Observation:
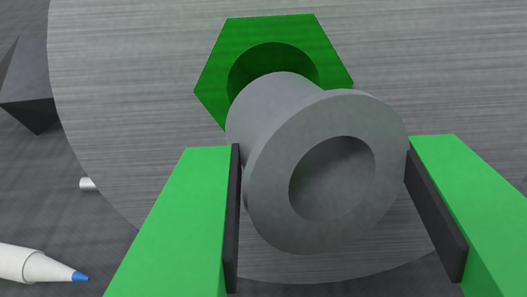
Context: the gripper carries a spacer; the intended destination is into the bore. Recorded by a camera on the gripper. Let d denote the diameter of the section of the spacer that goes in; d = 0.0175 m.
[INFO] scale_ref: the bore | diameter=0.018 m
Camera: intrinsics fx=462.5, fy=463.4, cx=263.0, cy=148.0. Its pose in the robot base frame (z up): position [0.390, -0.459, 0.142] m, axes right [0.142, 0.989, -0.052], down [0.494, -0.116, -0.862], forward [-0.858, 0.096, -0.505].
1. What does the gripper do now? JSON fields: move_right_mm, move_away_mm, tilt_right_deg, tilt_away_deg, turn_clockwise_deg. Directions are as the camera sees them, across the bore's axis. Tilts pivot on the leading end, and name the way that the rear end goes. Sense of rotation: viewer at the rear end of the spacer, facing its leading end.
{"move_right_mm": 0.0, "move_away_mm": 0.1, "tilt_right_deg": -21, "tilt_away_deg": 1, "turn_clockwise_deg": 0}
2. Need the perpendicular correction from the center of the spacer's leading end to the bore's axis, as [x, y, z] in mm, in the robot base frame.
[0.0, 0.0, -0.1]
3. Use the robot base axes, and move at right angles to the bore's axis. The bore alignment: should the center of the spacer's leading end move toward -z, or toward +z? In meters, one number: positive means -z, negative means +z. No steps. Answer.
0.000
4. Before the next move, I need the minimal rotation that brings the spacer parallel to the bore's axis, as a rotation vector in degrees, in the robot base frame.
[0, 1, -21]
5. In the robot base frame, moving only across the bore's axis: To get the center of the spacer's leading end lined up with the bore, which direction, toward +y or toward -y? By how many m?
0.000 m
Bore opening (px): [273, 87]
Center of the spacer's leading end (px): [276, 123]
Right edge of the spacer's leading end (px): [323, 111]
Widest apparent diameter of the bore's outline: 93 px
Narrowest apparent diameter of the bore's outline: 86 px
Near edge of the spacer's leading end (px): [271, 72]
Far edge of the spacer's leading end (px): [280, 168]
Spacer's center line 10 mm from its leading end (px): [302, 150]
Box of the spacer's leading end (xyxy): [225, 71, 323, 170]
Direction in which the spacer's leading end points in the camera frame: [-0.36, -0.43, 0.82]
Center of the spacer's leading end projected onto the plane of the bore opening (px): [273, 87]
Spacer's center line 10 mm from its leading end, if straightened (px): [278, 155]
